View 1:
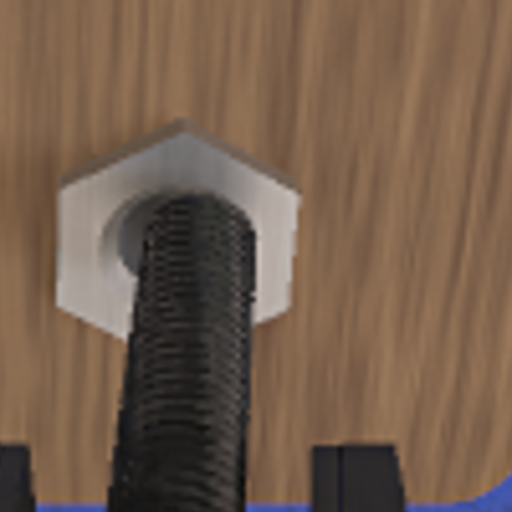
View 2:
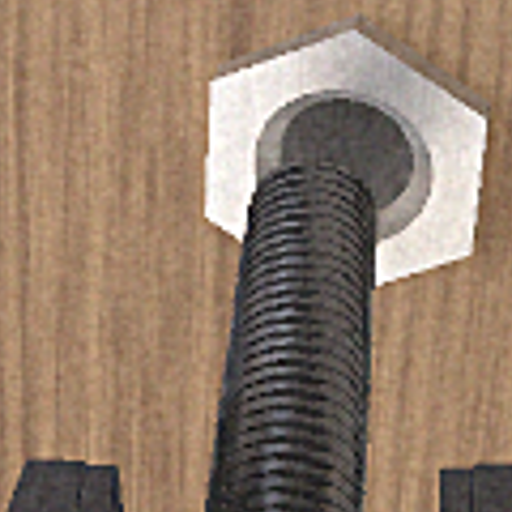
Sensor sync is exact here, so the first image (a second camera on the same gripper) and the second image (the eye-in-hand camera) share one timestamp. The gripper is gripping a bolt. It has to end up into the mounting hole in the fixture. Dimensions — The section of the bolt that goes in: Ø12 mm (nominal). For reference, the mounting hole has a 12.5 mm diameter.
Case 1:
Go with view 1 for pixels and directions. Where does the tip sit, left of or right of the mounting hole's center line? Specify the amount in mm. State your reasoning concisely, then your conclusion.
Tip at (200, 239), mounting hole at (176, 251)
Gap along the axis ≈ 2.7 mm
Pushed straight in, it lands at (198, 226)
Its miss has a component of 24.7 px right
Scale that way ≈ 9.51 px/mm
Offset = 24.7 / 9.51 = 2.6 mm
Answer: 2.6 mm right

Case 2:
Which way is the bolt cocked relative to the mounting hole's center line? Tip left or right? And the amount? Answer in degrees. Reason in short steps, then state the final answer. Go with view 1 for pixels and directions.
Tip at (200, 239)
30 mm back along its center line: (184, 416)
If it were straight, that would be at (222, 413)
The difference has a component of 38.9 px left
At about 11.1 px/mm, that's 38.9 / 11.1 = 3.5 mm
Its tail end leans asin(3.5 / 30) = 7° that way, so its tip points right
Answer: 7 degrees right

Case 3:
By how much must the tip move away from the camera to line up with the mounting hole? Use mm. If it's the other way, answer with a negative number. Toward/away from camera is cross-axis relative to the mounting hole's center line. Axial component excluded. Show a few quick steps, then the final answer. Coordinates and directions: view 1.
View 1: tip at (200, 239), mounting hole at (176, 251)
View 2: tip at (312, 211), mounting hole at (342, 169)
Let g be the gap along the axis, d the offset away from view 1's camera, and s the offset to the right in view 1
s ≈ 2.6 mm
In view 1 it looks -1.0 mm out along the axis: 0.53 g + 0.85 d - 0.01 s = -1.0
In view 2 it looks 4.4 mm out along the axis: 0.53 g - 0.8 d + 0.28 s = 4.4
Solving: g = 2.7 mm, d = -2.8 mm
Answer: 2.8
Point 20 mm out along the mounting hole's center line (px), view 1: (188, 361)
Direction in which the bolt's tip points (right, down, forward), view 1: [0.00, -0.47, 0.88]
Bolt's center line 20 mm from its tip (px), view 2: (300, 338)
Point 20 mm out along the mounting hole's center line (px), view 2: (305, 292)
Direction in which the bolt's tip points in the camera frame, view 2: [0.00, -0.47, 0.88]
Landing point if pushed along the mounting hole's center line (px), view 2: (317, 195)
